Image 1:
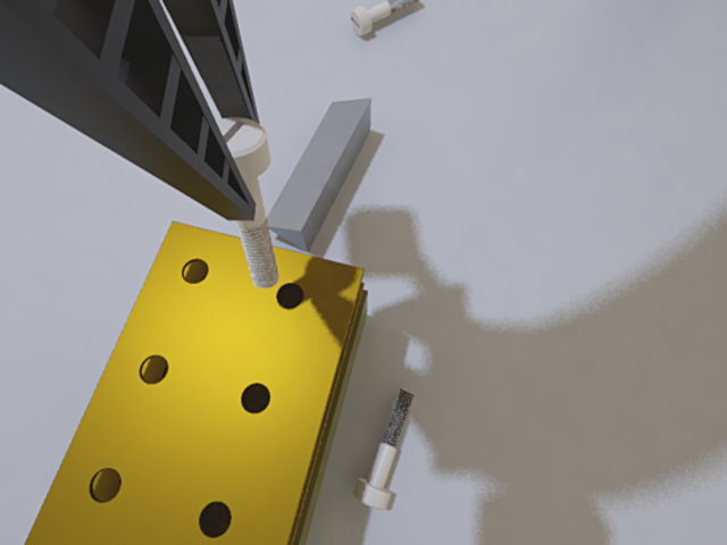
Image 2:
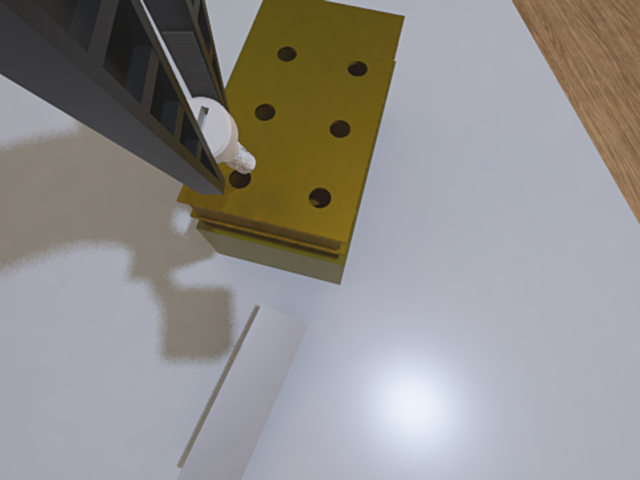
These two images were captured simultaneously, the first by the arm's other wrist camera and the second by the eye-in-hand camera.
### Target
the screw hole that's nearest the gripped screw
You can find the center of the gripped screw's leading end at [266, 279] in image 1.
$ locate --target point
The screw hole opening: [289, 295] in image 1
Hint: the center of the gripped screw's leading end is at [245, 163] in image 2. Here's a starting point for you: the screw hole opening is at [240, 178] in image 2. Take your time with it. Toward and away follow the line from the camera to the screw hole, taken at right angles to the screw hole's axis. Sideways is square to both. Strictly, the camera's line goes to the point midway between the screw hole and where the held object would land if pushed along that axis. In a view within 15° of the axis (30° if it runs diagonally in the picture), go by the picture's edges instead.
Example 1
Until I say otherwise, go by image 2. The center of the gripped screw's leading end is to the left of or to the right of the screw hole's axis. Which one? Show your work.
Tip at [245, 163], screw hole at [240, 178]
Gap along the axis ≈ 17.7 mm
Pushed straight in, it lands at [251, 181]
Its miss has a component of 10.0 px right
Scale that way ≈ 1.97 px/mm
Offset = 10.0 / 1.97 = 5.1 mm
Final answer: Right
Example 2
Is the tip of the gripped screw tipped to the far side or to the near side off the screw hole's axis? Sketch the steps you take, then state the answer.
Tip at [245, 163]
50 mm back along its center line: [210, 136]
If it were straight, that would be at [216, 85]
The difference has a component of 40.2 px to the near side
At about 2.47 px/mm, that's 40.2 / 2.47 = 16.3 mm
Its tail end leans asin(16.3 / 50) = 19° that way, so its tip points to the far side
Final answer: Far side
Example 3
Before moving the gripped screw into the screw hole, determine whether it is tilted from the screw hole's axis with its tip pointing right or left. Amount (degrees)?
Right, 9 degrees
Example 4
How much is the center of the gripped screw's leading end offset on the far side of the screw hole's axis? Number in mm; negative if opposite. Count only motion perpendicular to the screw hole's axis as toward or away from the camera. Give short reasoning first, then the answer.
Image 2: tip at [245, 163], screw hole at [240, 178]
Image 1: tip at [266, 279], screw hole at [289, 295]
Let g be the gap along the axis, d the offset away from image 2's camera, and s the offset to the right in image 2
s ≈ 5.1 mm
In image 2 it looks 5.7 mm out along the axis: 0.51 g + 0.86 d - 0.02 s = 5.7
In image 1 it looks 10.0 mm out along the axis: 0.32 g - 0.93 d + 0.17 s = 10.0
Solving: g = 17.7 mm, d = -3.7 mm
Final answer: -3.7
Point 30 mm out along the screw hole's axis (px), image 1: [275, 272]
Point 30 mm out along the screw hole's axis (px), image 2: [225, 145]
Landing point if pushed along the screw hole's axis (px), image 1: [275, 292]
